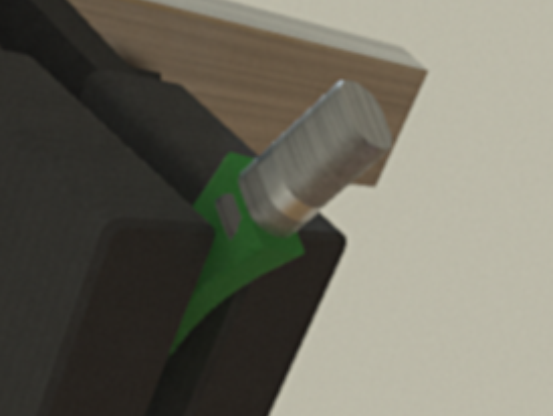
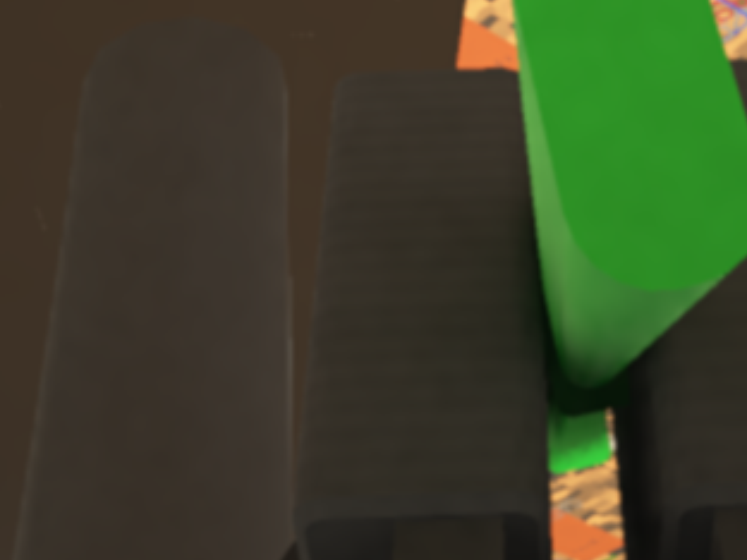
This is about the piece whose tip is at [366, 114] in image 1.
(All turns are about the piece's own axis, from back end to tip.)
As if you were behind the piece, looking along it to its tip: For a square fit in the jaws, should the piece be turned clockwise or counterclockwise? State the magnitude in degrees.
Clockwise, 10°
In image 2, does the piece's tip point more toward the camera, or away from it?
Away
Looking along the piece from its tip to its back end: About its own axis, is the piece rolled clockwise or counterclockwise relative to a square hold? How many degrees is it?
Clockwise, 10°
